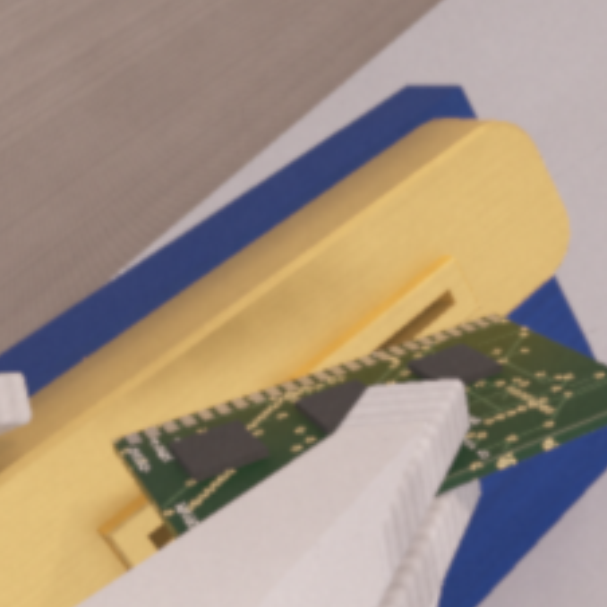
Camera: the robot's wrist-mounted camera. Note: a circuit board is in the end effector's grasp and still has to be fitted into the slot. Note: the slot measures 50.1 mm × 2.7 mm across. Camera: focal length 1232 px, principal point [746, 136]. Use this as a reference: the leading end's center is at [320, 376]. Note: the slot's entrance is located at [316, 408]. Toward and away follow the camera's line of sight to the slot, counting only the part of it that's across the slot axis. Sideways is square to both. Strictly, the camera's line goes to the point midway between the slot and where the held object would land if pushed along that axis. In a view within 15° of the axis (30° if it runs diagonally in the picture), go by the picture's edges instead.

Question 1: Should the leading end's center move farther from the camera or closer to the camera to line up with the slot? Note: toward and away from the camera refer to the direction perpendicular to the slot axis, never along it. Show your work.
Leading end at [320, 376], slot at [316, 408]
Gap along the axis ≈ 8.6 mm
Pushed straight in, it lands at [287, 365]
Its miss has a component of 43.5 px closer to the camera
Scale that way ≈ 6.68 px/mm
Offset = 43.5 / 6.68 = 6.5 mm
Final answer: Farther
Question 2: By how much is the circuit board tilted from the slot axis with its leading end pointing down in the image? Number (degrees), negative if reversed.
-7
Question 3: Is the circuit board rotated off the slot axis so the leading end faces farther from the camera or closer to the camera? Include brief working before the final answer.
If it were straight, the circuit board would be seen about 31° from end-on
It's seen about 24° from end-on
Its tail end leans 31 - 24 = 7° closer to the camera, so its leading end points farther from the camera
Final answer: Farther
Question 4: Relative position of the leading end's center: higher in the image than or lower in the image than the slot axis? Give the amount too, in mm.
4.0 mm higher
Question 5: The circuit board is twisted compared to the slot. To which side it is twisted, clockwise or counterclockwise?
Clockwise
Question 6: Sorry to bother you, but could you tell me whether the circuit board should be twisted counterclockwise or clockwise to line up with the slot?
Counterclockwise
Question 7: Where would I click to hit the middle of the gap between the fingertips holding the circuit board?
[424, 441]
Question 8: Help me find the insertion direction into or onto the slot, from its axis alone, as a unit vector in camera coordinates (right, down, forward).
[-0.74, -0.03, 0.67]
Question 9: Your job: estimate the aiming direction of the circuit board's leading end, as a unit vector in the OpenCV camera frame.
[-0.61, -0.09, 0.79]
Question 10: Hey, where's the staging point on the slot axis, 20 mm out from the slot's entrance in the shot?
[398, 437]
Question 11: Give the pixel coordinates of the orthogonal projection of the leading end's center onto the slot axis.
[350, 420]
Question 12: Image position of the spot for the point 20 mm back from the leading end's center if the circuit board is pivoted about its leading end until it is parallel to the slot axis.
[407, 403]
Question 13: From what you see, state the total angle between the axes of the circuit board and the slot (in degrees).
11
